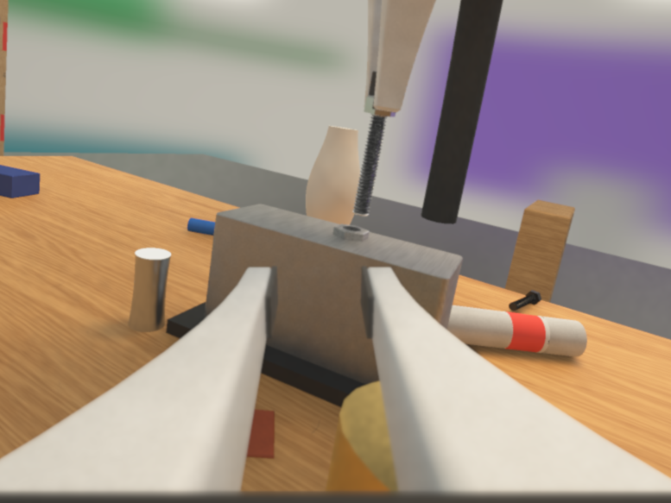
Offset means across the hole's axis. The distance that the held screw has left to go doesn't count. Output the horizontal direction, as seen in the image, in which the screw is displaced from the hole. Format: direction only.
right
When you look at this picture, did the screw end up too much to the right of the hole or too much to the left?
right
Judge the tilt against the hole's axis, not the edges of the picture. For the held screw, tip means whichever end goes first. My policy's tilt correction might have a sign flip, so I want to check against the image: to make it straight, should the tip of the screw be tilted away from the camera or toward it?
The tip should be tilted toward the camera.
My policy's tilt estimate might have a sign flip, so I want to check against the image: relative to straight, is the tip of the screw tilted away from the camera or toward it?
The tip is tilted away from the camera.
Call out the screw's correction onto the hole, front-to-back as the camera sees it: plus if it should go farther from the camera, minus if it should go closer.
-5.1 mm
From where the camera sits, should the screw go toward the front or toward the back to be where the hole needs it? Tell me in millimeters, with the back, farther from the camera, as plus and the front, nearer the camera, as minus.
-5.1 mm
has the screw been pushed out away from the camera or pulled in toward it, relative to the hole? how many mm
pushed out away from the camera, 5.1 mm
